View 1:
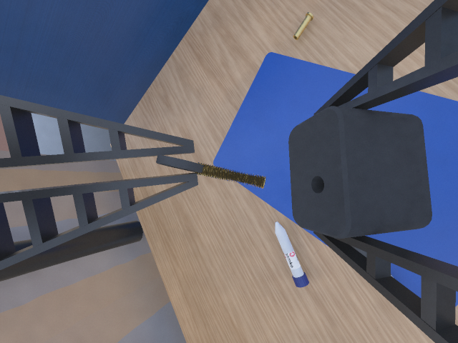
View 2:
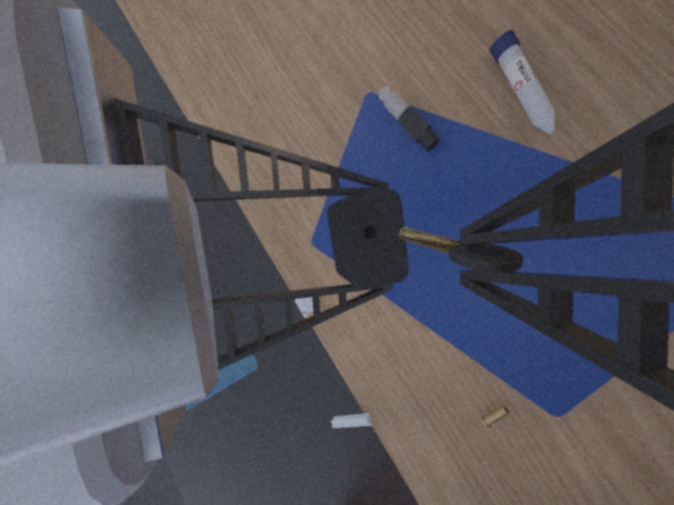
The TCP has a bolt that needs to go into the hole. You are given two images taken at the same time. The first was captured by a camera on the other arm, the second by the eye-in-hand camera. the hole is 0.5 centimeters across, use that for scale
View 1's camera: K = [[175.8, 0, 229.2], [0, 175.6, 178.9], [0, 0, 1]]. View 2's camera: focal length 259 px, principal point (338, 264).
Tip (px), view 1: (264, 182)
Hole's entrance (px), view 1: (317, 184)
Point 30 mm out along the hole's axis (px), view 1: (214, 187)
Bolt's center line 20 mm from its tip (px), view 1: (200, 169)
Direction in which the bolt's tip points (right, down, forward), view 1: [0.98, 0.21, -0.07]
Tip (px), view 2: (403, 233)
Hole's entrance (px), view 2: (369, 232)
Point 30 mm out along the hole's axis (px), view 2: (410, 232)
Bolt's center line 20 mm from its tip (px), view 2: (460, 249)
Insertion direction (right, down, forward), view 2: [-0.21, -0.12, 0.97]
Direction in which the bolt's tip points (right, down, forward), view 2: [-0.52, -0.30, 0.80]
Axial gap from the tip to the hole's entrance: 14 mm
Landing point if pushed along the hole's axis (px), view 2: (386, 233)
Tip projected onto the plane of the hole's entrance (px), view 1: (303, 181)
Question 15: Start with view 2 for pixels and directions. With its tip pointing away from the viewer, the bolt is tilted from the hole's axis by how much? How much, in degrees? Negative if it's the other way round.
-19.7
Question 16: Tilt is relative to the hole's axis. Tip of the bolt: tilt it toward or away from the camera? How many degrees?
Away, 19.7°
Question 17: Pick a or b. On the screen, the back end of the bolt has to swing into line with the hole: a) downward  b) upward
b
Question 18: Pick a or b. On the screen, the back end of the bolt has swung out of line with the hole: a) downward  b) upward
a
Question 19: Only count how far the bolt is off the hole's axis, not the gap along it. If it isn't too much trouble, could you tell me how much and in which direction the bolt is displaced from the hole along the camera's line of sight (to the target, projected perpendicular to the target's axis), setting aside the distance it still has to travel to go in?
6 mm away from the camera
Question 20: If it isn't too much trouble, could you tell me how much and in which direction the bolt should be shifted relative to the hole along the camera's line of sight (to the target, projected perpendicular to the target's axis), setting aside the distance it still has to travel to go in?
6 mm toward the camera
